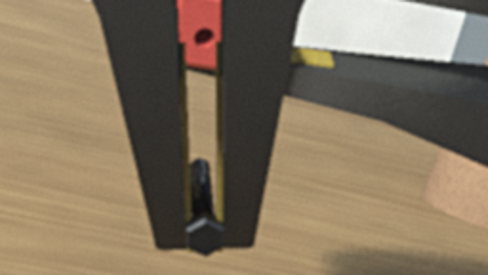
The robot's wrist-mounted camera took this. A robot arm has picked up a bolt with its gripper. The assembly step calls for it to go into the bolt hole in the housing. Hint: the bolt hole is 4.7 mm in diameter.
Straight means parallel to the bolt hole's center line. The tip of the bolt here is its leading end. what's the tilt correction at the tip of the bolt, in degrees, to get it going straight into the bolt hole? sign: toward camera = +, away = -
+8°

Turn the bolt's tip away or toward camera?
toward

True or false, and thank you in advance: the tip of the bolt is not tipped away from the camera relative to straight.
False

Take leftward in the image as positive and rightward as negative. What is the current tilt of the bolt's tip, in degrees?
-4°

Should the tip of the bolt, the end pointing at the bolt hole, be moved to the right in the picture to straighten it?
No

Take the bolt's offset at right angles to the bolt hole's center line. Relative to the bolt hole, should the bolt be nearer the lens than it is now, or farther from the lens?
Nearer

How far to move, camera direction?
7.2 mm toward the camera.

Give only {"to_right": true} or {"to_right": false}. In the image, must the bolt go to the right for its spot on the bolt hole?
{"to_right": true}
